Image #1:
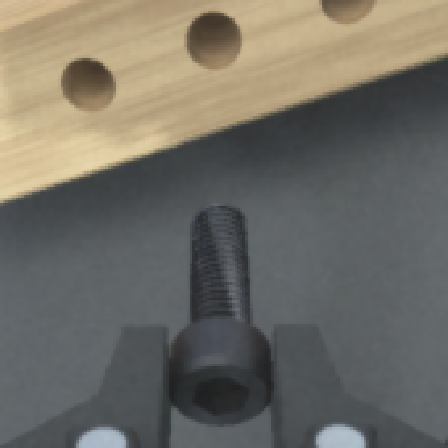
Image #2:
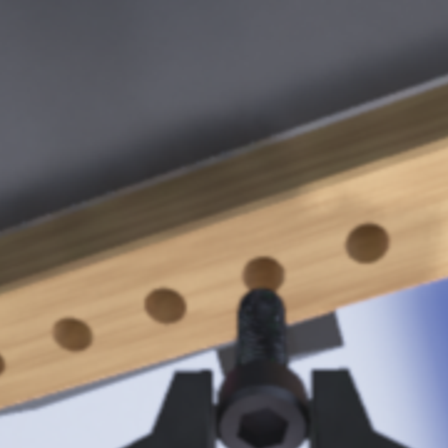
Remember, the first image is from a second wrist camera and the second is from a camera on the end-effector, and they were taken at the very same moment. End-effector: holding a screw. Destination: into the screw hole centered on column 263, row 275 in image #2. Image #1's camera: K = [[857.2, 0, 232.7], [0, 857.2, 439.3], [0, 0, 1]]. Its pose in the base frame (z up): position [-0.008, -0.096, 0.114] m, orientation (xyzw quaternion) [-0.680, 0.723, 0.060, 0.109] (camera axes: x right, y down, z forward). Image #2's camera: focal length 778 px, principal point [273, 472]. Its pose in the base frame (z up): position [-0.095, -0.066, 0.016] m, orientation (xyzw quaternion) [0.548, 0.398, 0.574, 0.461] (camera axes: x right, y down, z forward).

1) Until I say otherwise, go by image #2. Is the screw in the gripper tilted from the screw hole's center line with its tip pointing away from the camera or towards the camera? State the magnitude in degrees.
Away, 5 deg
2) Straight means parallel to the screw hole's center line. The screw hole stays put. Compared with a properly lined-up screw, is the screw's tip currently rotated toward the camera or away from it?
The tip is rotated 5° away from the camera.
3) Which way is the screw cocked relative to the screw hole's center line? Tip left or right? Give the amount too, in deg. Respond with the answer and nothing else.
0 deg
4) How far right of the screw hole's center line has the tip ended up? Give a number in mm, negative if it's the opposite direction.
0
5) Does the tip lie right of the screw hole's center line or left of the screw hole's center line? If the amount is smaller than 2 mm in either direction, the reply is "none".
none
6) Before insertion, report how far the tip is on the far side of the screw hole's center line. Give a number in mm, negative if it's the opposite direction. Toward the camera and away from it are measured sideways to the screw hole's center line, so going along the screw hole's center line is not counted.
-13
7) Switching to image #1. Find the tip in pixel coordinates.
[219, 224]
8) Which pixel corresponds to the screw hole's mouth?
[214, 41]
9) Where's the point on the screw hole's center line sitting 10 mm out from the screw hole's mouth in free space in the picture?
[214, 68]
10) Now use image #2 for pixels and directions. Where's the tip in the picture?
[261, 308]
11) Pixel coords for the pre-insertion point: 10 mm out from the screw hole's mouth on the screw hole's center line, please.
[264, 303]
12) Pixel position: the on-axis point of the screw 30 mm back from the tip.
[262, 418]
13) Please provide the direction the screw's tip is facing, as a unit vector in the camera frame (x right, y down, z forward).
[-0.02, -0.64, 0.77]
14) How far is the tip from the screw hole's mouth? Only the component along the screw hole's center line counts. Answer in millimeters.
32 mm
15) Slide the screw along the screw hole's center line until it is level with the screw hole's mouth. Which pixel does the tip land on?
[260, 216]
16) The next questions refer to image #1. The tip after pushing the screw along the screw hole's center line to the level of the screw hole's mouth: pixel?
[218, 120]
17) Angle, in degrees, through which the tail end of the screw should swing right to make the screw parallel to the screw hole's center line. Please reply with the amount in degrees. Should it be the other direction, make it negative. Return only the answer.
0
